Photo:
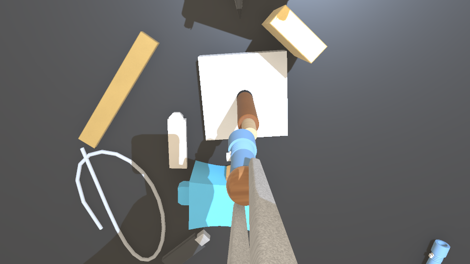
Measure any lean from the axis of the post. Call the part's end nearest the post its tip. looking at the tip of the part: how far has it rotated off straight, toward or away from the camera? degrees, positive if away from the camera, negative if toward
-6°
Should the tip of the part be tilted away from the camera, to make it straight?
Yes
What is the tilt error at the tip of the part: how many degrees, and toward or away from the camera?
6° toward the camera
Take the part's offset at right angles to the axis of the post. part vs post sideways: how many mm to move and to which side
5.4 mm, right
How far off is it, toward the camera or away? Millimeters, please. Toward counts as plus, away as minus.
+1.0 mm
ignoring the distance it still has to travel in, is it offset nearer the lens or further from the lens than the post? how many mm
nearer the lens, 1.0 mm
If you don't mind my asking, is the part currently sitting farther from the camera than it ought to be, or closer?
closer
